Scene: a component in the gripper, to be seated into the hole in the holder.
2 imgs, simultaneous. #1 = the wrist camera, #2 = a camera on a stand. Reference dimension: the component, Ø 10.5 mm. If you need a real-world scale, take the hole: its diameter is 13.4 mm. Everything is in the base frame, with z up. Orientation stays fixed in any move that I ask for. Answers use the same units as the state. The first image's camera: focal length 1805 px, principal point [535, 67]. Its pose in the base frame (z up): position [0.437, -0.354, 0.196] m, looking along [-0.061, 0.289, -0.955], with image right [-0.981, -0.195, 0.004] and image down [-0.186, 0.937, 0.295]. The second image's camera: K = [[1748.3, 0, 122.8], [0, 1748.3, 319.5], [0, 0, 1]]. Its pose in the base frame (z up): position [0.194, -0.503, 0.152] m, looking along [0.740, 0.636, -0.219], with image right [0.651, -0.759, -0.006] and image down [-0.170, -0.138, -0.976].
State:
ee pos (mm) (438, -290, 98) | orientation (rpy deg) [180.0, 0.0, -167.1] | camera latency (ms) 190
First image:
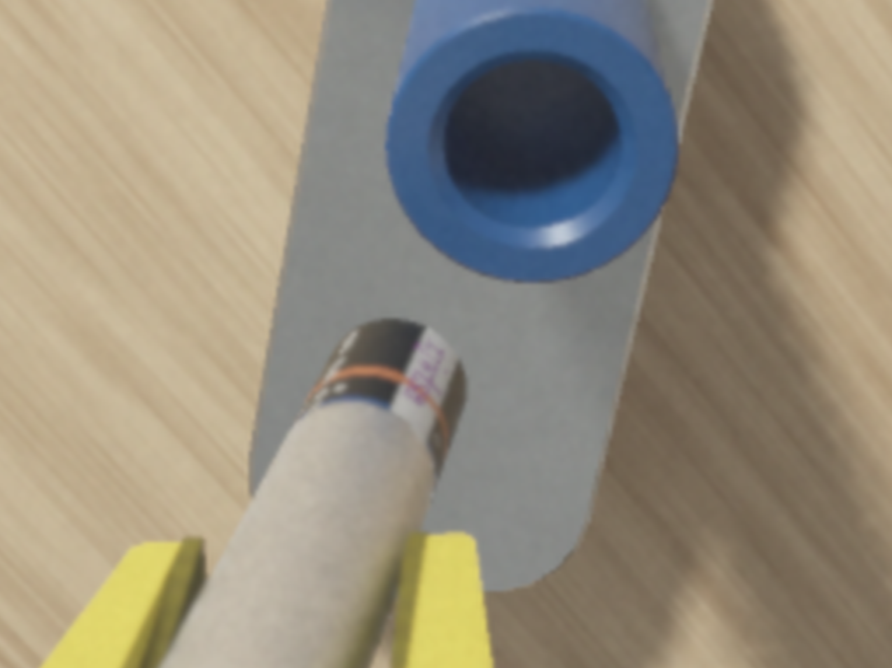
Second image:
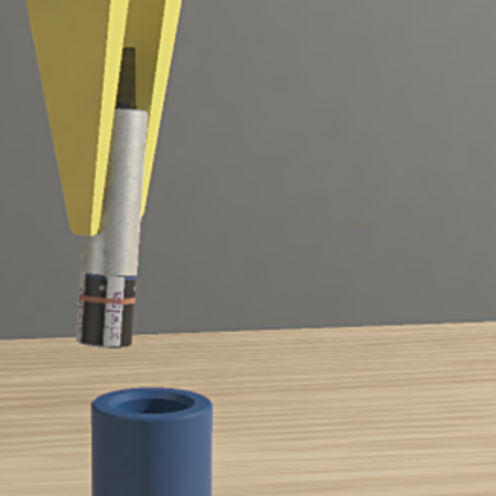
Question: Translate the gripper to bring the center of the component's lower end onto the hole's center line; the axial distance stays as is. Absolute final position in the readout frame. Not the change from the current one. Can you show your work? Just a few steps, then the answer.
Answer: Now at (438, -290, 98)
Move by (-7, -17, 0)
x: 438 - 7 = 431
y: -290 - 17 = -307
z: 98 + 0 = 98
=> (431, -307, 98)
